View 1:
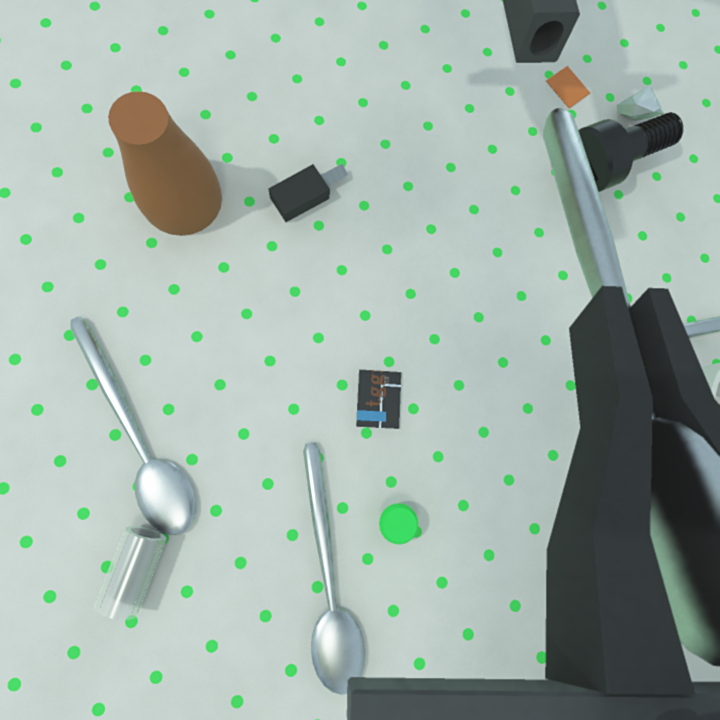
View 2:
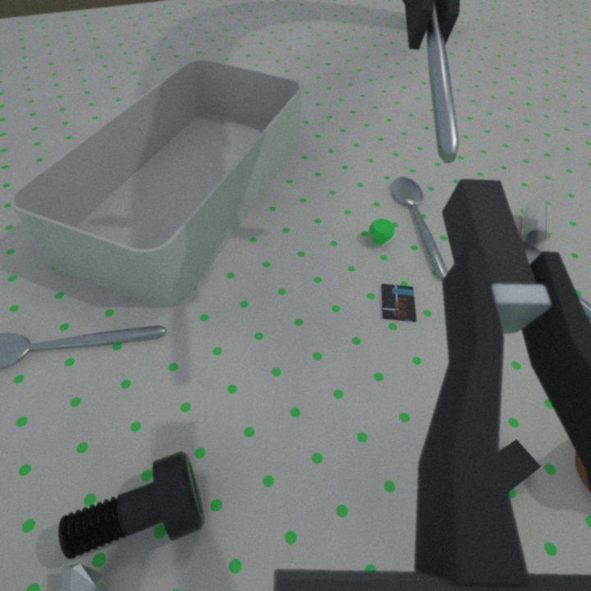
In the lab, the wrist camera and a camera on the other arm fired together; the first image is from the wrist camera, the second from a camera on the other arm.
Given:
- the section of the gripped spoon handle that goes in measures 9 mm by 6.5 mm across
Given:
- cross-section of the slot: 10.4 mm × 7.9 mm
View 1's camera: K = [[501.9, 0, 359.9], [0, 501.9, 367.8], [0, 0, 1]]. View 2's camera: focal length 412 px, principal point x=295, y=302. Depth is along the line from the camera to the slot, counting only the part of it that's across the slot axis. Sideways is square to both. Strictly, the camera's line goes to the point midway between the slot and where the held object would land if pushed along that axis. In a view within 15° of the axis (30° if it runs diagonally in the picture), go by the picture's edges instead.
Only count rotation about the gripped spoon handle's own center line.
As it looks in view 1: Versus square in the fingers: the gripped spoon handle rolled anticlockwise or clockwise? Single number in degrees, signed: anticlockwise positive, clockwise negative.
-11
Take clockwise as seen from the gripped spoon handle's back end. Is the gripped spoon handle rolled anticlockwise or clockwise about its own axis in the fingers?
clockwise
